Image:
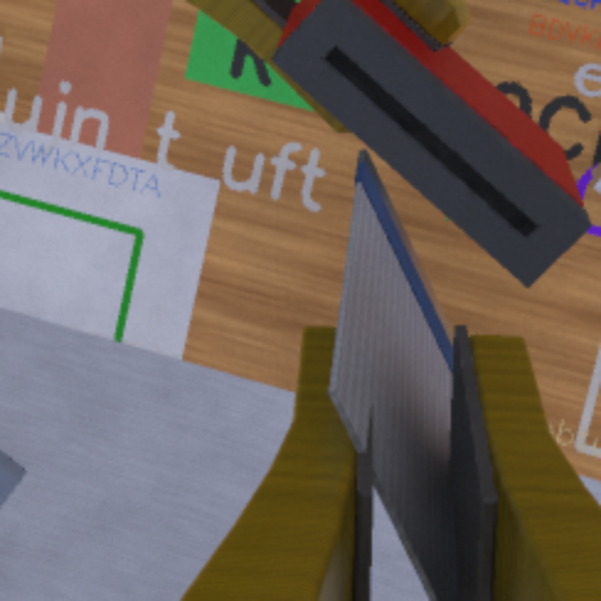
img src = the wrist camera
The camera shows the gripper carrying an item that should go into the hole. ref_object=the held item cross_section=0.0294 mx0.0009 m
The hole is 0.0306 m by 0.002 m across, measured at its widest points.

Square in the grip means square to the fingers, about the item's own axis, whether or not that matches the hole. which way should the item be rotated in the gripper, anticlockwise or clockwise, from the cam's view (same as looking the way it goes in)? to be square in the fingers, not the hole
clockwise

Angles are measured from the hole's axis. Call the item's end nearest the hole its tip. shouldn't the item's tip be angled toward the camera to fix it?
no

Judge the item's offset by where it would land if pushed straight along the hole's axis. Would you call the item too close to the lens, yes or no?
No

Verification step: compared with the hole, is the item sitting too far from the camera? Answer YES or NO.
YES

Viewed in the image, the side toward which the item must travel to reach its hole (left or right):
Right

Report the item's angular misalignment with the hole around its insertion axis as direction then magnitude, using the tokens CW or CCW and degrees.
CW 23
